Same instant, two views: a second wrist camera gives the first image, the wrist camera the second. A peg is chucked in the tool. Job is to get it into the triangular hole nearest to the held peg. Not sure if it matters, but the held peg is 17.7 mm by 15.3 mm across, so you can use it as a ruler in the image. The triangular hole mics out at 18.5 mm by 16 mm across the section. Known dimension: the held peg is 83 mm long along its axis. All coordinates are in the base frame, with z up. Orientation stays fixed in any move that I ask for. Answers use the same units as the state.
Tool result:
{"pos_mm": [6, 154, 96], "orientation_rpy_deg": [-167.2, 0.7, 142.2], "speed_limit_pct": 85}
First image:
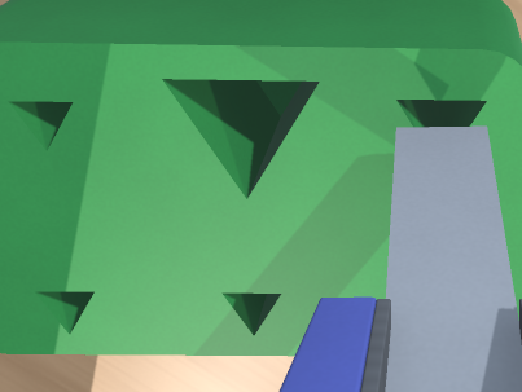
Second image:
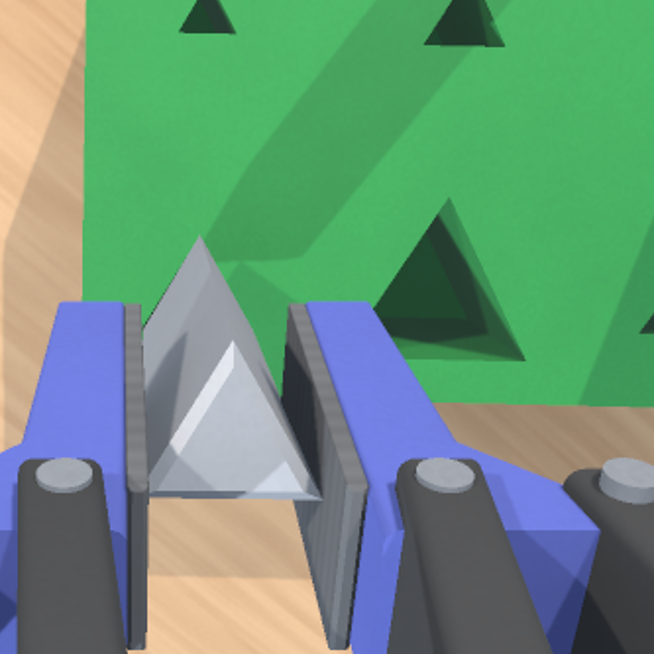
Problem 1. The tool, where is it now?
[6, 154, 96]
